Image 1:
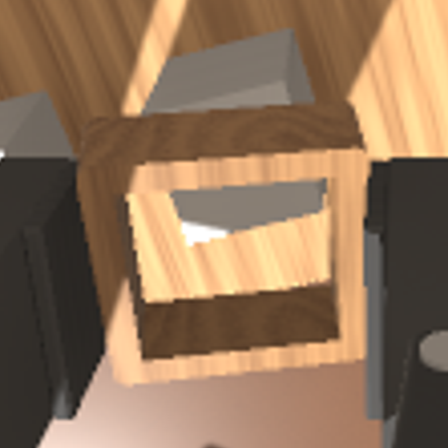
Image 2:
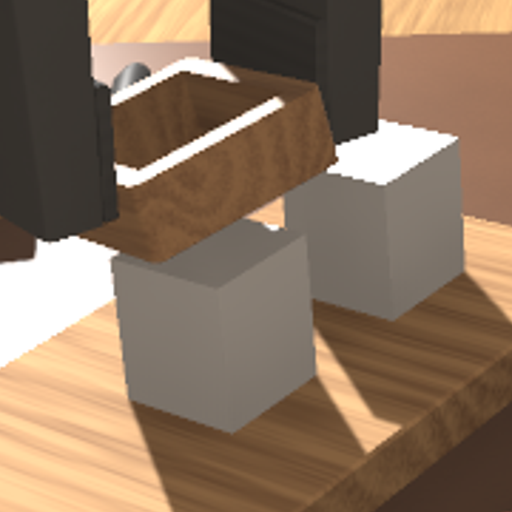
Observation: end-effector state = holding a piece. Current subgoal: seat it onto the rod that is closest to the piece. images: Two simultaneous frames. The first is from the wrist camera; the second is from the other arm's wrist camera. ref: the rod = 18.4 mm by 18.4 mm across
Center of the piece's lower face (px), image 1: (231, 218)
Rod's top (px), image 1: (234, 165)
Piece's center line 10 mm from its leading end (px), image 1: (235, 268)
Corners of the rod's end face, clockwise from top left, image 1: (138, 117), (283, 81), (325, 211), (188, 244)
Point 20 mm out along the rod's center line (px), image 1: (215, 244)
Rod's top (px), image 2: (208, 246)
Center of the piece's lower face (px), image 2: (185, 192)
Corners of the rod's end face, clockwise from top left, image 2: (109, 258), (199, 206), (305, 233), (217, 289)
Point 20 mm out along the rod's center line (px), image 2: (193, 105)
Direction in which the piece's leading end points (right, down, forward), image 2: [0.26, 0.87, 0.42]
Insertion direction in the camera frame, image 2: [0.08, 0.89, 0.45]
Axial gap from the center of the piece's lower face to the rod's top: 6 mm
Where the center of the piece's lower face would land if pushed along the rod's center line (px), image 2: (190, 237)
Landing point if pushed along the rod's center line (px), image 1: (236, 194)

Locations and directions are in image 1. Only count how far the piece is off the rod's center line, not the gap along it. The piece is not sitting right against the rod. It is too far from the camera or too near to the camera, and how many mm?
Too far from the camera, by 4 mm.

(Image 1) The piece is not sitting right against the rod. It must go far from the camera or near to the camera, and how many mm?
Near to the camera, by 4 mm.

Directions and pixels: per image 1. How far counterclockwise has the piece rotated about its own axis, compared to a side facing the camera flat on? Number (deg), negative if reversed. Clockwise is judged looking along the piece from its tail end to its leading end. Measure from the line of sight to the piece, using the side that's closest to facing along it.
1

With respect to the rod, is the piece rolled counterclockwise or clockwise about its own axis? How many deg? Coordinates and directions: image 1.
Clockwise, 14°

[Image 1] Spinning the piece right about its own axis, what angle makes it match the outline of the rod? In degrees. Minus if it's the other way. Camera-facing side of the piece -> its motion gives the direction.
-14

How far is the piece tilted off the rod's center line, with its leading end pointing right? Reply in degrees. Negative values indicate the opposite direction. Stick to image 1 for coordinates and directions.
-9

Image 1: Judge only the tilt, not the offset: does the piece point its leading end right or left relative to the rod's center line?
Left

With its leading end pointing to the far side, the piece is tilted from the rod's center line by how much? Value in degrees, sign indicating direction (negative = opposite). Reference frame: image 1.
-5

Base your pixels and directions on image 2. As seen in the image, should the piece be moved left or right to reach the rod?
Right

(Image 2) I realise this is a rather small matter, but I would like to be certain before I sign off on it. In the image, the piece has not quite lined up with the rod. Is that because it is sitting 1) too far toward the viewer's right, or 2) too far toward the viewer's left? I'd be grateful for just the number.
2
